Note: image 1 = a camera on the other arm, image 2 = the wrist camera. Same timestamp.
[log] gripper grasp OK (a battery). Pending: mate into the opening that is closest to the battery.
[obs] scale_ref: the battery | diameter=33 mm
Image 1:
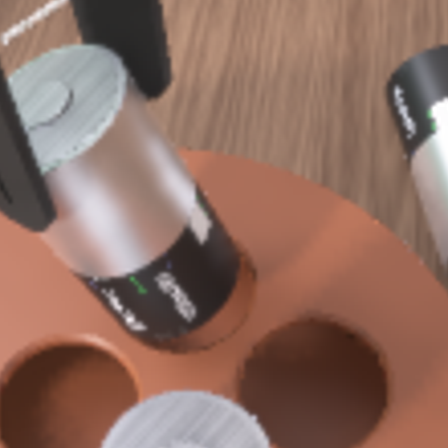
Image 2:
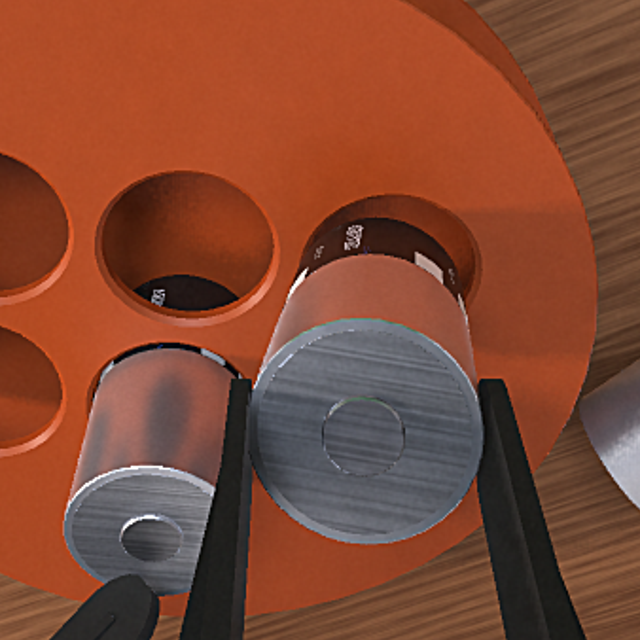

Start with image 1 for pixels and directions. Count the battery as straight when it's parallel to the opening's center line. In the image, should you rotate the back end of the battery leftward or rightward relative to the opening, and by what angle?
Rightward, 16.9°
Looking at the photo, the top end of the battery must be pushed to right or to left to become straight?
right
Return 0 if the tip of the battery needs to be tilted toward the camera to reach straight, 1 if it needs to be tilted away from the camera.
1
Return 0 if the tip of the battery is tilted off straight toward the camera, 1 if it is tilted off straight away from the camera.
0
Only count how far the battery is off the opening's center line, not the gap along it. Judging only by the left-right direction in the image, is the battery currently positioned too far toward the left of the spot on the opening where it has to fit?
Yes
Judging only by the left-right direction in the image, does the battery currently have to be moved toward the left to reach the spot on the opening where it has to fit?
No
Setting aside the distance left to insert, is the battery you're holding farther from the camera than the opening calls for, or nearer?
Nearer
